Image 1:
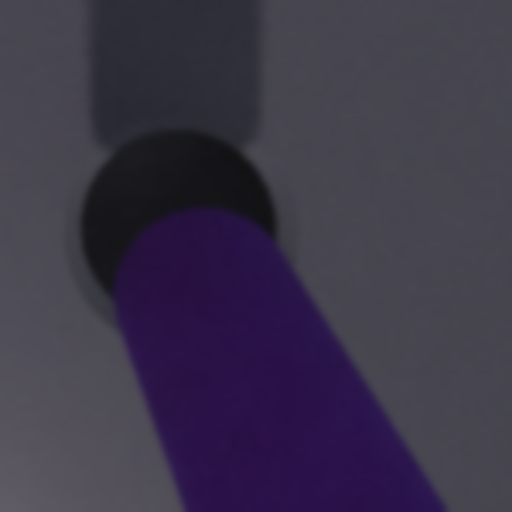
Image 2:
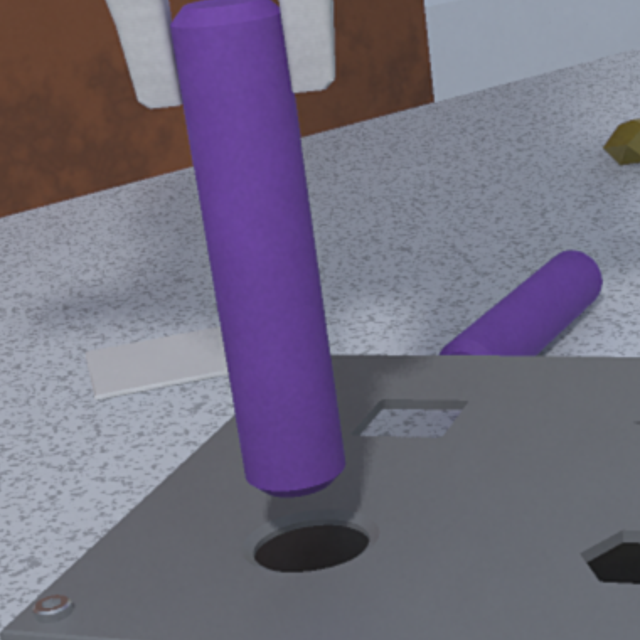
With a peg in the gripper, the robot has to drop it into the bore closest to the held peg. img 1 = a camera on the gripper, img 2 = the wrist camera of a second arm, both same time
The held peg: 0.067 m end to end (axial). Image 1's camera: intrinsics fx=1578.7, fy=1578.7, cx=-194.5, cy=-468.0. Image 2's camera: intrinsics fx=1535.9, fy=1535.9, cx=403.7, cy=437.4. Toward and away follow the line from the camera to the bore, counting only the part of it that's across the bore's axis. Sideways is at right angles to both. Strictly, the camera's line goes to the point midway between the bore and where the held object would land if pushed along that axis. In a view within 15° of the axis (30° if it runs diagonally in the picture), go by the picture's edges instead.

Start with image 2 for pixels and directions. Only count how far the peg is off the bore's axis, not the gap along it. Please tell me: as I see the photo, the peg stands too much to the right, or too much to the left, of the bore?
Too much to the left
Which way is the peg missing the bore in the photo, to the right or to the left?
It's missing it to the left.
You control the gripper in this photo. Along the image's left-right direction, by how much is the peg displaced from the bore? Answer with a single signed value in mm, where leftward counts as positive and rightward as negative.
+0.6 mm
